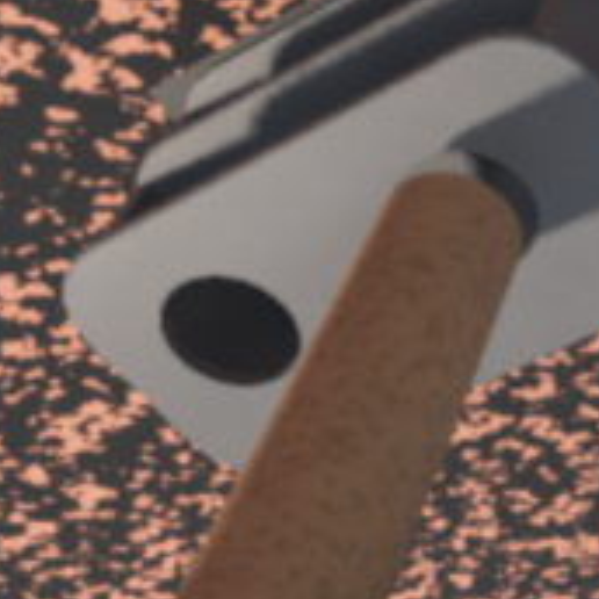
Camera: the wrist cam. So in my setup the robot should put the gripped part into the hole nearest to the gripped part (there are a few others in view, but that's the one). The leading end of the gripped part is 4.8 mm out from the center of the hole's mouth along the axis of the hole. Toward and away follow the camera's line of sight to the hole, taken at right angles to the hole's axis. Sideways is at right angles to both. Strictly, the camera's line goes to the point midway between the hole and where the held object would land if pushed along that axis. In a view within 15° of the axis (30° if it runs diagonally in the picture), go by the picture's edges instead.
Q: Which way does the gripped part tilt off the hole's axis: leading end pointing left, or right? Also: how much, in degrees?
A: right, 3 degrees
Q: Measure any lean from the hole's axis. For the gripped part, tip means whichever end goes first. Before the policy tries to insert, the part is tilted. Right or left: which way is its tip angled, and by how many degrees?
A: Right, 3 degrees
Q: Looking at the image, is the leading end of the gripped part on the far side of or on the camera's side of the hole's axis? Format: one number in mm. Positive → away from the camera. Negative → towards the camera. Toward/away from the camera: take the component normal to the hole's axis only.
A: -1.7
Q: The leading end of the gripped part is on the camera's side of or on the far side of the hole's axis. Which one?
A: camera's side
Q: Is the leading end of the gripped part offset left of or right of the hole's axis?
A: left
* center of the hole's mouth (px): (466, 214)
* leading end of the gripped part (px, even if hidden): (456, 224)
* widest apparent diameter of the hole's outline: 150 px
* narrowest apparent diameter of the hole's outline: 119 px
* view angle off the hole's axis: 35 degrees
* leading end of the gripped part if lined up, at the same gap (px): (458, 237)
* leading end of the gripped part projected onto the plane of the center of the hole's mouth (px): (464, 201)
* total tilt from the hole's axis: 3 degrees
